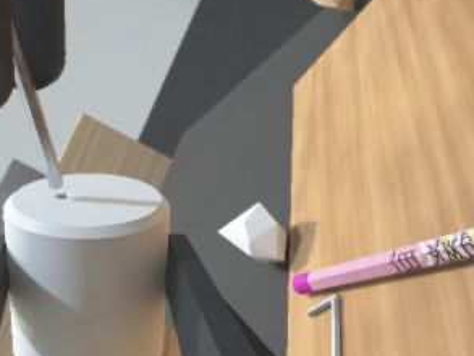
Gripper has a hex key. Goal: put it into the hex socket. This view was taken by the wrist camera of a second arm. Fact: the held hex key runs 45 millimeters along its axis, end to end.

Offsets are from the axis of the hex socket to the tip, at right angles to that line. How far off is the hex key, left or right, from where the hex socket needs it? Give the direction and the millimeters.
1.3 mm left
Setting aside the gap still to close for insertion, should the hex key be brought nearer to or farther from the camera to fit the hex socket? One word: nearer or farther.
farther
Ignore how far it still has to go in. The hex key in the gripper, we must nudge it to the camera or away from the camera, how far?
Away from the camera, 1.7 mm.
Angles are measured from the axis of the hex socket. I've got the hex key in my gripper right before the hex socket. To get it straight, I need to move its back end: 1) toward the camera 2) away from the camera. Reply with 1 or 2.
2
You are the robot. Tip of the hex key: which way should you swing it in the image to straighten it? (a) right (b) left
b
